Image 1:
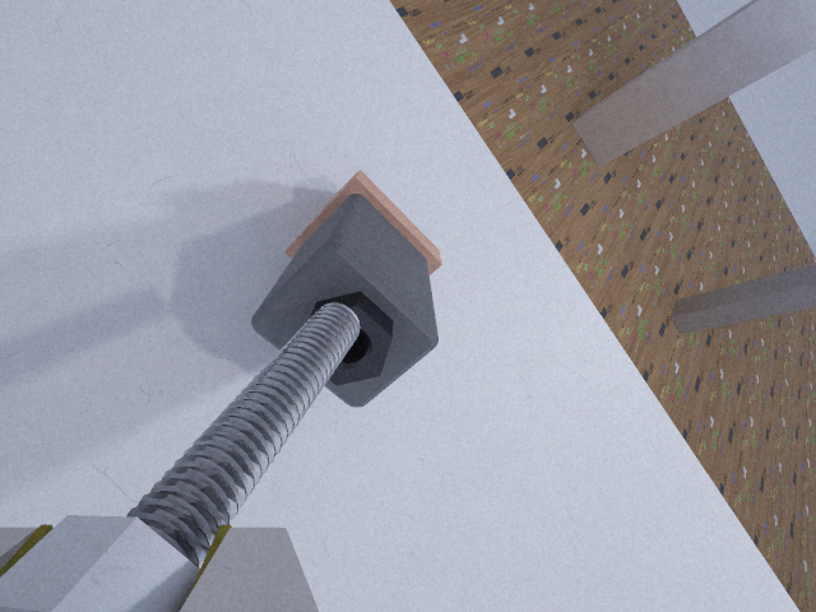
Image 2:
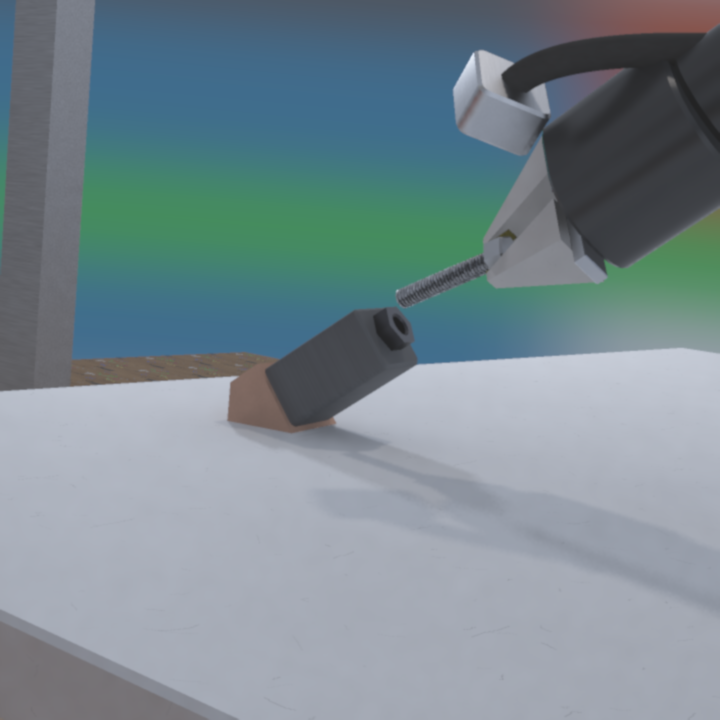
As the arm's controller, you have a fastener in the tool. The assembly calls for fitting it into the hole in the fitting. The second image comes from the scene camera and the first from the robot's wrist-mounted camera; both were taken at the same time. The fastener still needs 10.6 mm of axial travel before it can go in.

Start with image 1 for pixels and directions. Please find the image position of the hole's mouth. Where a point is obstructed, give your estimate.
[346, 347]
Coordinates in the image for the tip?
[338, 323]
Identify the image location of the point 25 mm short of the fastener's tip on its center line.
[281, 394]
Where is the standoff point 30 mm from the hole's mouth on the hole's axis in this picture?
[327, 430]
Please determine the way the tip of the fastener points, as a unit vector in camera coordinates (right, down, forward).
[0.24, -0.43, 0.87]
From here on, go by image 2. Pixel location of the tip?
[401, 299]
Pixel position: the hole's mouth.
[400, 324]
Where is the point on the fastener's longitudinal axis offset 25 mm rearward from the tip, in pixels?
[442, 281]
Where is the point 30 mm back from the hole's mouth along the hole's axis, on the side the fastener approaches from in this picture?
[448, 293]
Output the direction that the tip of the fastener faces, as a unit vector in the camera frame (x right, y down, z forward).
[-0.74, 0.30, 0.60]
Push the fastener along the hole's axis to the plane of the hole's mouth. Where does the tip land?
[385, 310]
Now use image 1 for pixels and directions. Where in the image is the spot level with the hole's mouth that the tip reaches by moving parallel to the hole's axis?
[344, 302]
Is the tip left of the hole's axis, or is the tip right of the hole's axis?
left
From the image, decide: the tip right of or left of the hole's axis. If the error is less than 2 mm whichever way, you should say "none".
left
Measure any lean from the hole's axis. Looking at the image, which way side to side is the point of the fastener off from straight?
Right
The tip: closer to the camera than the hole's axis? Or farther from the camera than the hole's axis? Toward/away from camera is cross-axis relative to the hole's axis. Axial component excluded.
closer
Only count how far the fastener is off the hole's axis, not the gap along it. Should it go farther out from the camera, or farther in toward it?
Farther out from the camera, 11.4 mm.
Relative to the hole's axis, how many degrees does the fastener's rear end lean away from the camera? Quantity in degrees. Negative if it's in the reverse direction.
4.8
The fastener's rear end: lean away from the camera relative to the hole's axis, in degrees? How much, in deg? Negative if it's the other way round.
4.8
